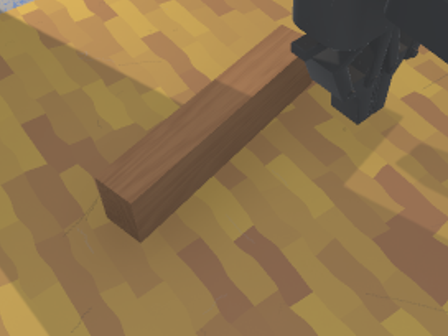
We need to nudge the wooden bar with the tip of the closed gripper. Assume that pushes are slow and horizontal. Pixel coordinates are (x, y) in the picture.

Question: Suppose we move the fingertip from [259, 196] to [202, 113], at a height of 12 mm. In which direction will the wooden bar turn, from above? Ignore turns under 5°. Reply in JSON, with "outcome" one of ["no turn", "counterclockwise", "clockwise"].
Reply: {"outcome": "clockwise"}
